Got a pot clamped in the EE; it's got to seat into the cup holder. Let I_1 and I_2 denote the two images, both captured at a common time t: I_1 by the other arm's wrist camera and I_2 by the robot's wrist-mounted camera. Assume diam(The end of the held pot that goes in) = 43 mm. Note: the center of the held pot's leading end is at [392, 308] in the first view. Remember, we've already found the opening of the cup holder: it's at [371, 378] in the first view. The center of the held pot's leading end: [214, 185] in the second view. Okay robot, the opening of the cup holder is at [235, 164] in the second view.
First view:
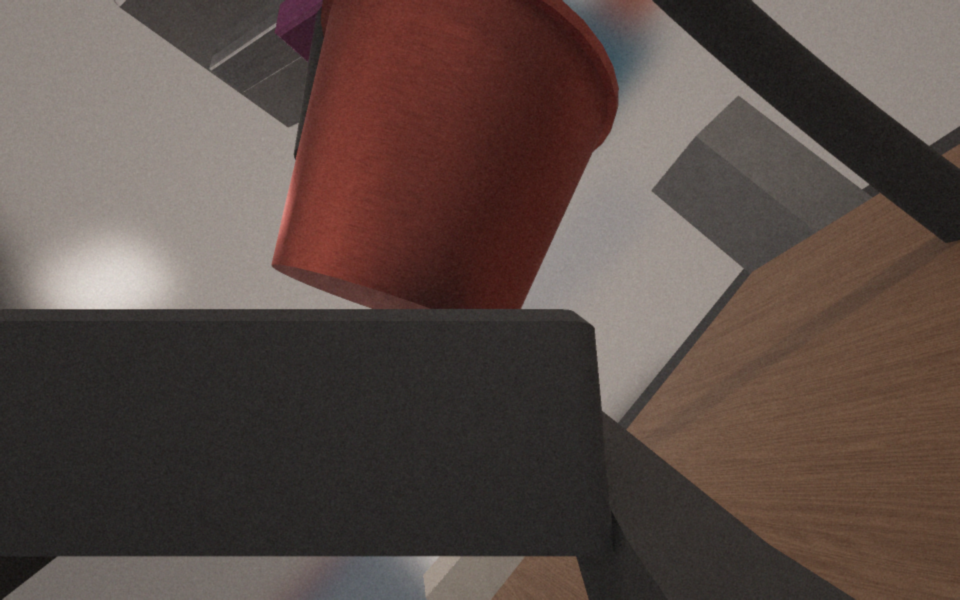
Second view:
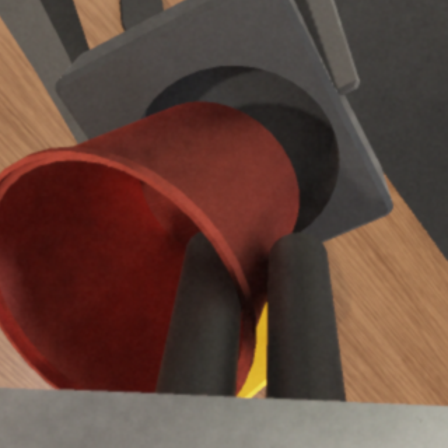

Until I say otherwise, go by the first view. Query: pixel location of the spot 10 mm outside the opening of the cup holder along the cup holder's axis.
[375, 325]

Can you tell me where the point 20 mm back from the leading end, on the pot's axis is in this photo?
[427, 208]

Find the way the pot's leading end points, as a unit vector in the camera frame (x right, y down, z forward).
[-0.30, 0.94, -0.15]

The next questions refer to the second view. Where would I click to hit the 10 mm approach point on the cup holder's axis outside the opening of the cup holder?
[233, 182]

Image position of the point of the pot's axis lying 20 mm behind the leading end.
[174, 226]

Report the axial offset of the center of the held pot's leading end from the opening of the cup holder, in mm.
12.5 mm

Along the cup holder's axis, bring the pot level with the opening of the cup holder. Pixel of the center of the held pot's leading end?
[218, 161]

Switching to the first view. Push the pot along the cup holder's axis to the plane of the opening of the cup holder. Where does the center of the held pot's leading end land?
[388, 376]

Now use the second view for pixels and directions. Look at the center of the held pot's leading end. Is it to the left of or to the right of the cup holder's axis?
left

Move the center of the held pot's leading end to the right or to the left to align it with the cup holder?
right

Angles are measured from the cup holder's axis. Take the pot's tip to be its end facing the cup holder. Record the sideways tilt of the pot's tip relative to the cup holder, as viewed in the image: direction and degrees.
Right, 20°

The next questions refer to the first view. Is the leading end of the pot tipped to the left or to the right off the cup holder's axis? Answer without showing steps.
left

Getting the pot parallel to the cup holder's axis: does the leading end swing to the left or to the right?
right
